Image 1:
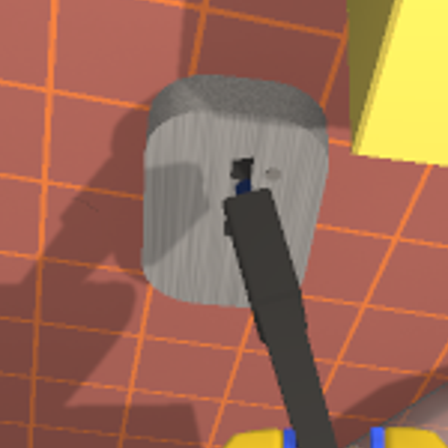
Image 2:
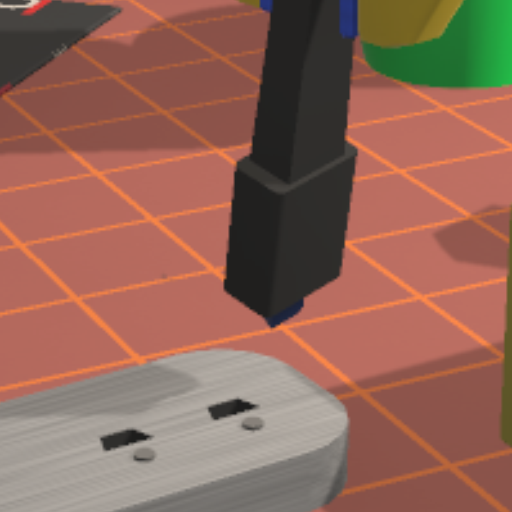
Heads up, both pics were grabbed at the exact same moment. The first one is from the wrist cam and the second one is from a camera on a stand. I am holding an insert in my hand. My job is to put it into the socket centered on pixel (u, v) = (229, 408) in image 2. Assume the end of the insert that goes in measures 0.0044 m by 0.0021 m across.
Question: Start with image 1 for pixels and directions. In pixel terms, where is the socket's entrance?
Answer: [241, 170]

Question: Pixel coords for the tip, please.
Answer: [242, 188]

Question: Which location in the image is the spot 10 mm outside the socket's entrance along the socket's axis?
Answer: [239, 230]

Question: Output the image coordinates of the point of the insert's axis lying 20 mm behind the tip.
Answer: [282, 325]

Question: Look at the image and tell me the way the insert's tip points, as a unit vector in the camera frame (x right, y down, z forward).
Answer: [-0.26, -0.90, 0.36]

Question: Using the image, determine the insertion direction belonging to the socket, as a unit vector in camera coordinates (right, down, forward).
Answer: [-0.01, -0.88, 0.47]

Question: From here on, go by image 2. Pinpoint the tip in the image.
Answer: [278, 317]

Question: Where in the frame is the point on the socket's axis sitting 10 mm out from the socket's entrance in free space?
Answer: [228, 312]

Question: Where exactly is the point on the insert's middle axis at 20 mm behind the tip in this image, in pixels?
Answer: [298, 146]

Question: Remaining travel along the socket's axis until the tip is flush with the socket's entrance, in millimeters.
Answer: 8 mm

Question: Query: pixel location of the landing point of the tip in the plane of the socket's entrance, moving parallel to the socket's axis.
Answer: [278, 393]

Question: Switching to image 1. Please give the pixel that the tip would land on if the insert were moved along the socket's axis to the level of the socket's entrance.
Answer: [244, 139]

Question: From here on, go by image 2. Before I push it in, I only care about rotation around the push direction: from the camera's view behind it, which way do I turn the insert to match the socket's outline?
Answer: Clockwise

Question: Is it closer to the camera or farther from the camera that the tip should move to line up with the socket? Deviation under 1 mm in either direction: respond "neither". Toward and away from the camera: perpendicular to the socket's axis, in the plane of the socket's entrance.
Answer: Closer

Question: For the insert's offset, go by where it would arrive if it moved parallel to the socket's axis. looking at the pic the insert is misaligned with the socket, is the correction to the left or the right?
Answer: to the left

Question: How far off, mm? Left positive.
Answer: -5 mm

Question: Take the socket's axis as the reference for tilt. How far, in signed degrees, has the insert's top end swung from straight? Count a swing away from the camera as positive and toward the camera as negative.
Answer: -14.9°

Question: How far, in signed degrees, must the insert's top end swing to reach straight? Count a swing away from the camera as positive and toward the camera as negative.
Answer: +14.9°

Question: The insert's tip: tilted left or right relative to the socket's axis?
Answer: Left

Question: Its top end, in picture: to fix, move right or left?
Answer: left

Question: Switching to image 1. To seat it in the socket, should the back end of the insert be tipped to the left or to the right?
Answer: left

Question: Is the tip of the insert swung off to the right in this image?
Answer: No.

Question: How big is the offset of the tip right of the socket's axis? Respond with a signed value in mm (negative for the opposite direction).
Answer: 0
